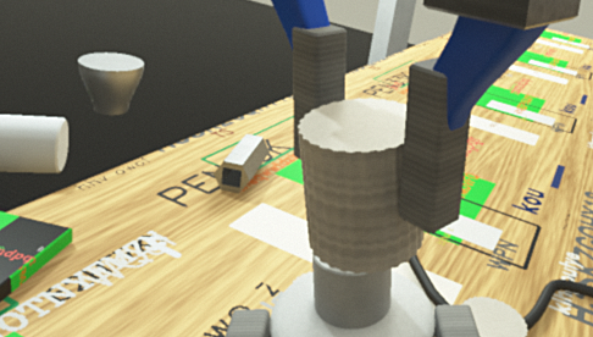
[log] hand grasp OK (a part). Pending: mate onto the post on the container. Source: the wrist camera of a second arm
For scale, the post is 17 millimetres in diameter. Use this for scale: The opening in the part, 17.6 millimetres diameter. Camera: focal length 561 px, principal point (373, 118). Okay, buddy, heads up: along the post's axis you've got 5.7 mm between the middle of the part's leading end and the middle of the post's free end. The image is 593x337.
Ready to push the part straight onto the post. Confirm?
No. Tilt the part's rear end 2° right, pivoting on its leading end. Shift the part 2.9 mm left and 3.4 mm away from the camera. Then slide it straight on.

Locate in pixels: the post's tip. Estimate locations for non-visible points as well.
(352, 248)

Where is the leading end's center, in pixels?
(366, 235)

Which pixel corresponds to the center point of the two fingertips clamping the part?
(368, 185)

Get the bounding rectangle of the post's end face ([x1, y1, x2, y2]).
[312, 225, 392, 274]

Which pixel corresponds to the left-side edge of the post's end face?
(312, 248)

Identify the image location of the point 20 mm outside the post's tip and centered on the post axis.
(351, 164)

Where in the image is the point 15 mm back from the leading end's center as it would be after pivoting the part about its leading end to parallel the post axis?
(366, 169)

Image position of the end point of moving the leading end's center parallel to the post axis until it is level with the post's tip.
(366, 258)
